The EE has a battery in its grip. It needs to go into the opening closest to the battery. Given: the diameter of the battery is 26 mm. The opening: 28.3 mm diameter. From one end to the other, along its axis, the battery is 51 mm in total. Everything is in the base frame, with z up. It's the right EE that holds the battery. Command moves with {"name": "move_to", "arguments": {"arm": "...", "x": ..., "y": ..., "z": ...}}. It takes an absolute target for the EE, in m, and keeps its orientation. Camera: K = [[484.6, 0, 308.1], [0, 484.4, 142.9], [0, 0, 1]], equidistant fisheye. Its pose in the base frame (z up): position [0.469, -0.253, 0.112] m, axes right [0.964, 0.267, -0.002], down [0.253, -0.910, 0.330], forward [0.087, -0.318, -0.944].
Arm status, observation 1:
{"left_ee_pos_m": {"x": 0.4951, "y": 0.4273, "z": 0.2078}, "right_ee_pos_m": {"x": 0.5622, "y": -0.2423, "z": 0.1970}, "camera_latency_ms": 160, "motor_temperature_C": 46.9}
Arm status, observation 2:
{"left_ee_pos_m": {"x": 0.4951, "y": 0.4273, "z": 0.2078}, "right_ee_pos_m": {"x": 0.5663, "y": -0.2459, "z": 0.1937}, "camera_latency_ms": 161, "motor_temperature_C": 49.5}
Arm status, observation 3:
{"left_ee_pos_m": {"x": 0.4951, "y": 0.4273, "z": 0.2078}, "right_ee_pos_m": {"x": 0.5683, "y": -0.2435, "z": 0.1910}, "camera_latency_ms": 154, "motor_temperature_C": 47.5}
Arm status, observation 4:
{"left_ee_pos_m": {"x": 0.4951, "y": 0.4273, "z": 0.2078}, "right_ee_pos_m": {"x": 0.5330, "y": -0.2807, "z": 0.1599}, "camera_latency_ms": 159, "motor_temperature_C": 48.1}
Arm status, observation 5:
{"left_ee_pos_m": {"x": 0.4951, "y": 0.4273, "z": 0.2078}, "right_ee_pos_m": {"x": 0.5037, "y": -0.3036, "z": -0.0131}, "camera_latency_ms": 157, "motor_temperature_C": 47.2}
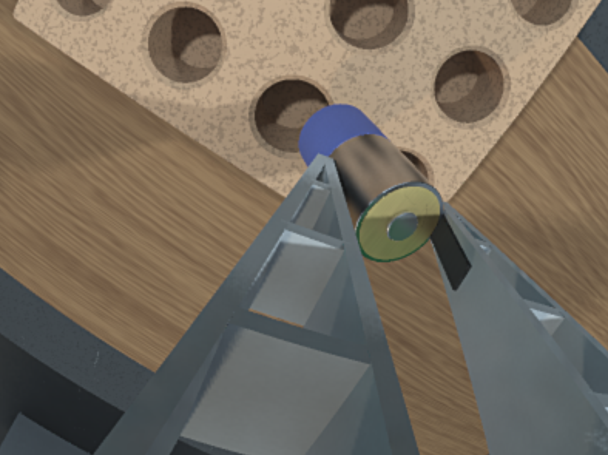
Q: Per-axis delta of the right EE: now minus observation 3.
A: {"x": -0.0646, "y": -0.0601, "z": -0.2041}
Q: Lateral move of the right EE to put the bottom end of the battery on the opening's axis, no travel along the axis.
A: {"name": "move_to", "arguments": {"arm": "right", "x": 0.4885, "y": -0.3043, "z": -0.0131}}
